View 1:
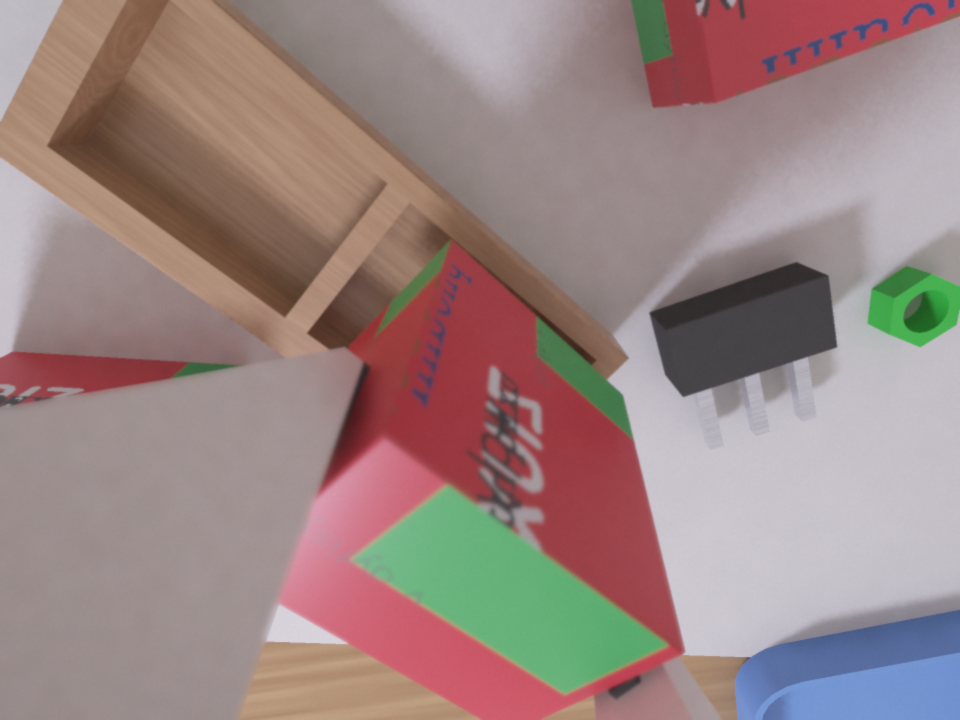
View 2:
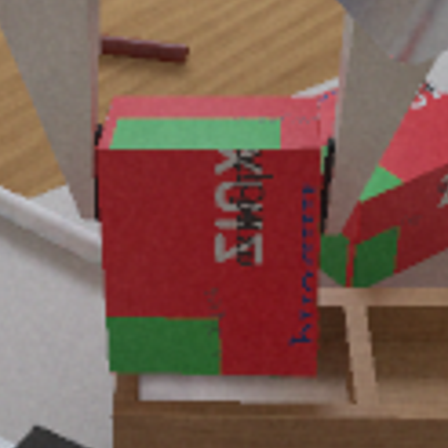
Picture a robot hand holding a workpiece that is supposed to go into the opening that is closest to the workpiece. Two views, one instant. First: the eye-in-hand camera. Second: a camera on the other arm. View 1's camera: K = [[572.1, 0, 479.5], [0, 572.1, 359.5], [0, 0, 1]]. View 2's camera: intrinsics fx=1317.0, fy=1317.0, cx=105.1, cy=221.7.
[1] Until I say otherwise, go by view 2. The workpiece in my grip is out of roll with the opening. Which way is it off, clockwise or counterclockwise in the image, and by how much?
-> Clockwise, by 2.5°.

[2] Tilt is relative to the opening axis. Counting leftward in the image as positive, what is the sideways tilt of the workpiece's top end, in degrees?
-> 1.5°

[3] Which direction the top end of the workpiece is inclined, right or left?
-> It is inclined to the left.

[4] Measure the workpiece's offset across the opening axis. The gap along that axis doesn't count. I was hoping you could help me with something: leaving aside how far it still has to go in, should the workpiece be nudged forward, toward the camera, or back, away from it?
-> back

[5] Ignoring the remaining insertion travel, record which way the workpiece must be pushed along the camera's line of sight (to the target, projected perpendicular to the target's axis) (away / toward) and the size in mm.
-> Away, 2.6 mm

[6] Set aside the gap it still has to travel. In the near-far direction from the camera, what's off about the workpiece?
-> It's too near the camera.

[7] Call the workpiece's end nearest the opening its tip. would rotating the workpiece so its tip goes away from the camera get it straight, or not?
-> yes

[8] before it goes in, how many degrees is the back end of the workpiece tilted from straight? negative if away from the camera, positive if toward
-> -10.5°

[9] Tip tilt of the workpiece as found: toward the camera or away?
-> As found, the tip is tilted 10.5° toward the camera.

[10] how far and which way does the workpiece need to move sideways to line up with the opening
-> 7.3 mm right

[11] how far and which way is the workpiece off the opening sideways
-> 7.3 mm left
